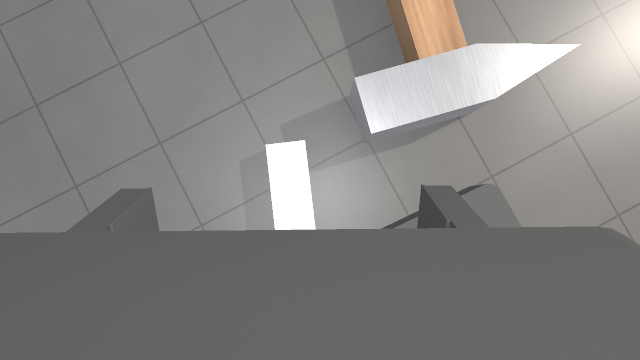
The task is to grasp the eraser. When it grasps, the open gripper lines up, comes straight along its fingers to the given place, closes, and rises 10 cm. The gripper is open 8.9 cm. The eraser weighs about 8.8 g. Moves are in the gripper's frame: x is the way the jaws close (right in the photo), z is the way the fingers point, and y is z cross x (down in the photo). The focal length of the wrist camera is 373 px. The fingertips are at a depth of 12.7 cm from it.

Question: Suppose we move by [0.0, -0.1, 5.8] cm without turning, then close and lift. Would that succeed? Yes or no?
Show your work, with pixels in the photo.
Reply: Open fingertips: [205, 158] and [388, 156]
Their height above the table: 1.8 cm
Way in: clear.
Between the pads: nothing. They close 0.4 cm short of it.
Answer: No
